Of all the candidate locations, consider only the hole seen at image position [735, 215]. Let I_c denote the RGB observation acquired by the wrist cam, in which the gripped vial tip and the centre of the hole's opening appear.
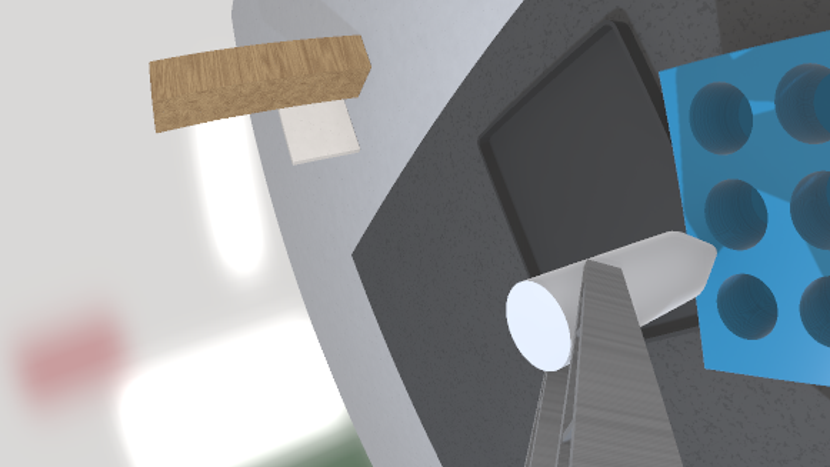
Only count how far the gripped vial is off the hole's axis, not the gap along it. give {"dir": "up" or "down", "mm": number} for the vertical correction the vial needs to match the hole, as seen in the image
{"dir": "up", "mm": 8.9}
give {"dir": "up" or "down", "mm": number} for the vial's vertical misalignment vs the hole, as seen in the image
{"dir": "down", "mm": 8.9}
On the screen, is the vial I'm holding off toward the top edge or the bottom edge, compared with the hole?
bottom
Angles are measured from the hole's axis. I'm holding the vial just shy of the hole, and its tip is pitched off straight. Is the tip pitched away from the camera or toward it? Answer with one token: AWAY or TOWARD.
AWAY
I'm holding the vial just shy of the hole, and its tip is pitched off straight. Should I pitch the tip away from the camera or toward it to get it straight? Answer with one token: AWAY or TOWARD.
TOWARD
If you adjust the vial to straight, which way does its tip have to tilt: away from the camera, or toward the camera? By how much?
Toward the camera, 2 degrees
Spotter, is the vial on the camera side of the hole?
No
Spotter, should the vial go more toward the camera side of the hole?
Yes
